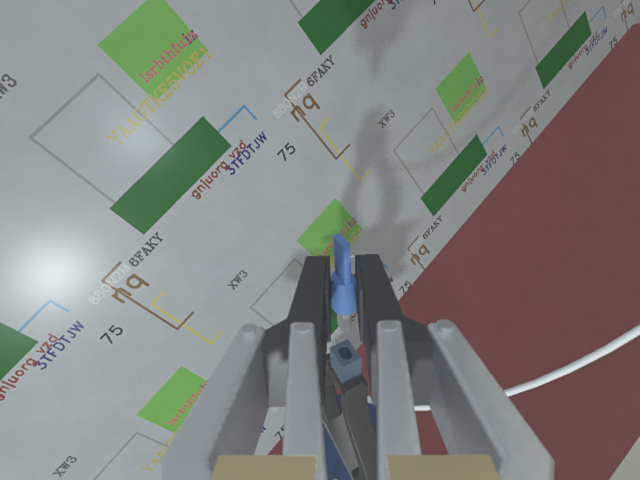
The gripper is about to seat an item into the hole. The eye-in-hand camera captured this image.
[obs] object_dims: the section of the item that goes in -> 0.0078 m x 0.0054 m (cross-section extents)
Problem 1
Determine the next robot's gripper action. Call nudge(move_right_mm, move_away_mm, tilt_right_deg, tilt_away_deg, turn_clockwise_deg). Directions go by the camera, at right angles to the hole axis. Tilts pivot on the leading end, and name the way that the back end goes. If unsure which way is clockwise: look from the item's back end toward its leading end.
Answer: nudge(0.0, 0.0, 0, 0, 0)
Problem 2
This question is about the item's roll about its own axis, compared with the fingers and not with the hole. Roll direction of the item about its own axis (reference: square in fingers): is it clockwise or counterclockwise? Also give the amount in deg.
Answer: counterclockwise, 28°
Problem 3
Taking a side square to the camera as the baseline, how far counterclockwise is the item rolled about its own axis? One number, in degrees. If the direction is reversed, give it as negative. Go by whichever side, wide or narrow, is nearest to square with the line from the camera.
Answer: 28
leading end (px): (344, 325)
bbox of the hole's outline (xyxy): [338, 346, 352, 359]
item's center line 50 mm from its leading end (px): (341, 244)
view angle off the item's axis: 40°
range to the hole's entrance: 20.0 cm
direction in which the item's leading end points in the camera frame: [0.06, 0.80, 0.60]
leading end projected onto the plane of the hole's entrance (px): (345, 352)
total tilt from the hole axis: 0°
